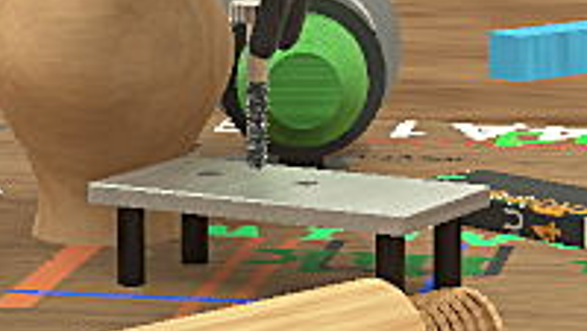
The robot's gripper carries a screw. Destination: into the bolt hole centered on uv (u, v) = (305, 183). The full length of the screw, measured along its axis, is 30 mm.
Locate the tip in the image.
(256, 168)
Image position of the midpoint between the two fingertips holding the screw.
(271, 51)
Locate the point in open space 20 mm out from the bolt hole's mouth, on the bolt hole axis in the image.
(305, 71)
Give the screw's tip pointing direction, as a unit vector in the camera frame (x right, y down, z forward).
[0.00, 0.99, 0.12]
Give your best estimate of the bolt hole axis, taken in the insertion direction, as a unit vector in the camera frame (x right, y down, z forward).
[0.01, 0.99, 0.12]
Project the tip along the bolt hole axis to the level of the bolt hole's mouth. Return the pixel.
(256, 180)
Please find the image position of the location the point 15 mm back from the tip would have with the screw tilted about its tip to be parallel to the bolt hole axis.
(256, 85)
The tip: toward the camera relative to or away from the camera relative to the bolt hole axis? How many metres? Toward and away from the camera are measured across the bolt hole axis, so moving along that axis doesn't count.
Hard to tell from this view: somewhere between 0.0080 m toward and 0.0050 m away. A closer look or another angle would help.
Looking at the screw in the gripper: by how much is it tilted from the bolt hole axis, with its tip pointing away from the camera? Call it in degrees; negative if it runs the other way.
0
